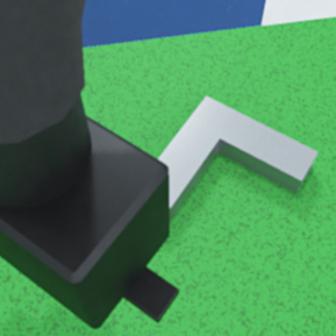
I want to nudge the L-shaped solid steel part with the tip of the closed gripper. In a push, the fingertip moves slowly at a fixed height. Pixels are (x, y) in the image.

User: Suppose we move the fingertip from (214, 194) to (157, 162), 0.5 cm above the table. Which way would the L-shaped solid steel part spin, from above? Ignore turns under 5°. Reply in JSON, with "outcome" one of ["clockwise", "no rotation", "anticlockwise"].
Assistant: {"outcome": "clockwise"}
